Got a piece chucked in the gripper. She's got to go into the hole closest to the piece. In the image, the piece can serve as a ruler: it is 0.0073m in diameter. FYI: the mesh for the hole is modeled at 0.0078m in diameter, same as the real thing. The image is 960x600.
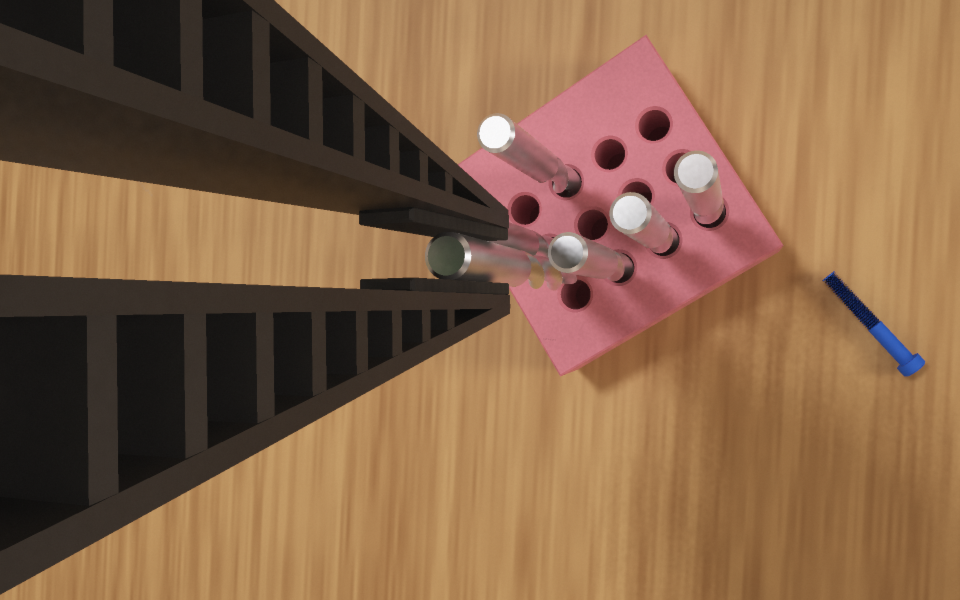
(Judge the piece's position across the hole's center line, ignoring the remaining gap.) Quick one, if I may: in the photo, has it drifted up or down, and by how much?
Up, 4.2 mm
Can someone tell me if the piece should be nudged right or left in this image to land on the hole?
It should be nudged right.
